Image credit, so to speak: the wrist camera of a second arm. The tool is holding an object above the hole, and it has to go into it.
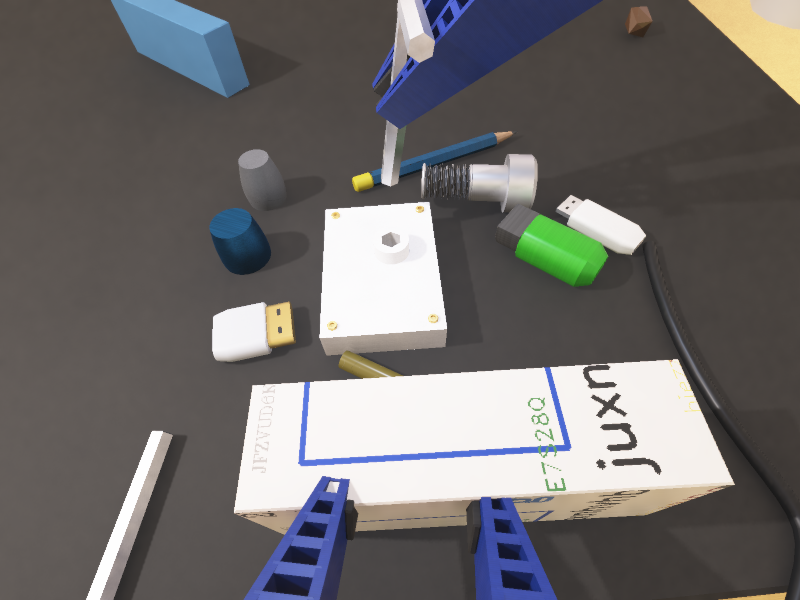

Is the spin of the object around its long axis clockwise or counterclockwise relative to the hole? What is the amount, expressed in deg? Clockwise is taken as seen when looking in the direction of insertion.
3° counterclockwise
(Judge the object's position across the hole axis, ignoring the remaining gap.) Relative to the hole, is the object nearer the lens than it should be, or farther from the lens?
Farther
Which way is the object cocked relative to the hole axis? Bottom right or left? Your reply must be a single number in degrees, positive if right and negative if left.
-9
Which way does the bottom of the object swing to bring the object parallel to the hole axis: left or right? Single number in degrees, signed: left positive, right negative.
-9
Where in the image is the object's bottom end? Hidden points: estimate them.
[389, 180]
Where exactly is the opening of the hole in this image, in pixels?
[390, 239]
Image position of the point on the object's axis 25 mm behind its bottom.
[394, 136]
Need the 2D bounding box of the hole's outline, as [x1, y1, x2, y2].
[381, 232, 400, 247]
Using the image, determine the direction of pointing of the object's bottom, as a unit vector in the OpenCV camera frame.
[-0.11, 0.56, 0.82]
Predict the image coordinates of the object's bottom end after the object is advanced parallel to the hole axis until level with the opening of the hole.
[390, 196]
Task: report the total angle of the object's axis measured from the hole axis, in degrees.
9
